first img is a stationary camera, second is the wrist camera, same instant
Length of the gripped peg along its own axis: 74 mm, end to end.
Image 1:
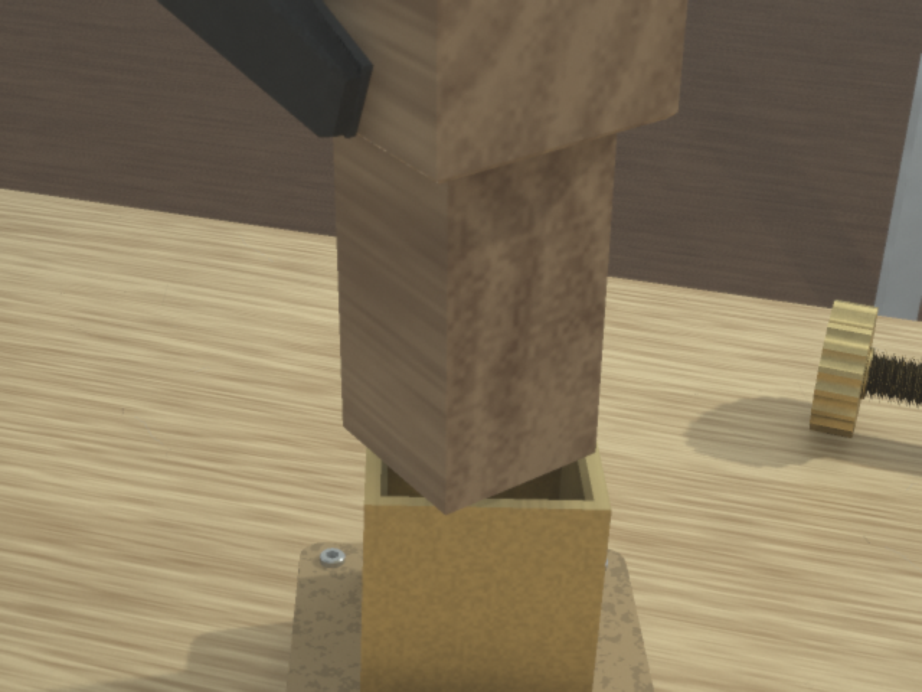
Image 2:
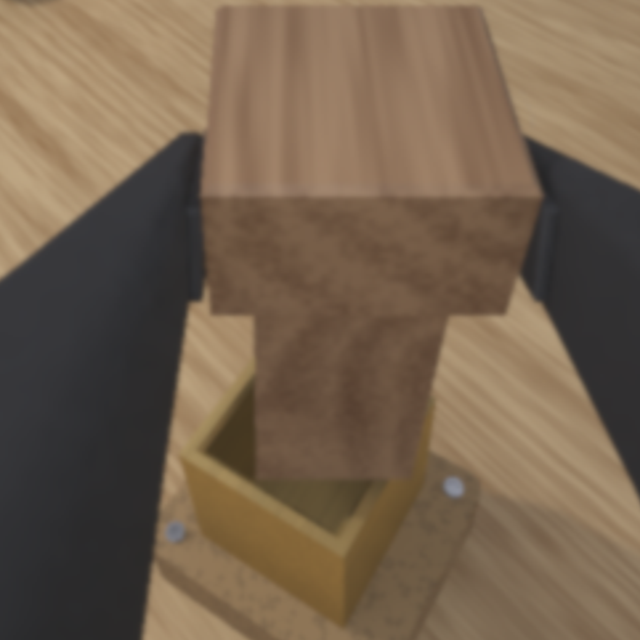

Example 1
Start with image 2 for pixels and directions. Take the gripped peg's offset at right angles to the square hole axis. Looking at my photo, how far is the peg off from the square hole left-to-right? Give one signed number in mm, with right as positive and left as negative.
+3.8 mm

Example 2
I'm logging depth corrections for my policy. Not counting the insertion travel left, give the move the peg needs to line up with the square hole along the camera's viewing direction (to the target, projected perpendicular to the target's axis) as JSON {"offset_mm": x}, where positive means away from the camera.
{"offset_mm": -1.3}

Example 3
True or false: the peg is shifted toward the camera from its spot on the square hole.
False

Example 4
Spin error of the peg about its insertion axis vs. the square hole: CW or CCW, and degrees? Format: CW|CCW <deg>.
CCW 34

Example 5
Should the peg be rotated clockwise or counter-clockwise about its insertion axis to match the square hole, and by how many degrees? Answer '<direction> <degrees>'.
clockwise 34

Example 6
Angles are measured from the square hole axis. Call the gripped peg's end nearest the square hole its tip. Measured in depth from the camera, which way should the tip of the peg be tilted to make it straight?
Away from the camera

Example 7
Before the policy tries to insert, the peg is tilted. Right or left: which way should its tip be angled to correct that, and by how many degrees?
Right, 4 degrees

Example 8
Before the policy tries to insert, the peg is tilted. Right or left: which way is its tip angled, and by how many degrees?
Left, 4 degrees

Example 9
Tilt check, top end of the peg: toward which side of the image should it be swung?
Left
